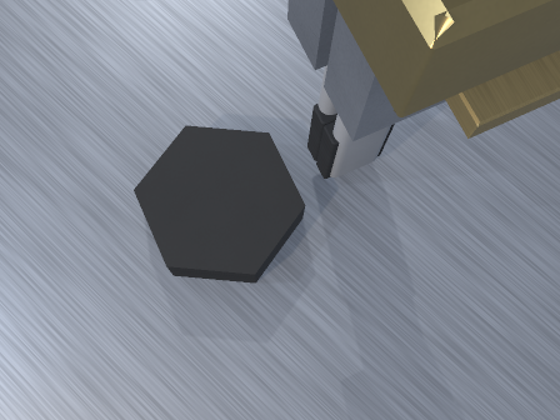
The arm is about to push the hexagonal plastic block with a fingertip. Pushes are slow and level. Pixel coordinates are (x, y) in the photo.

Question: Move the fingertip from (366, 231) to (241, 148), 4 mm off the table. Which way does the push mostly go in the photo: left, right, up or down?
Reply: left

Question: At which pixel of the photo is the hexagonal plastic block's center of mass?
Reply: (221, 204)

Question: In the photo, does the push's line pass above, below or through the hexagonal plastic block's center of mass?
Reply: Above it

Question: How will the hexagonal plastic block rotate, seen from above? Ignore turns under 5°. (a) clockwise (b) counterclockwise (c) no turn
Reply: b
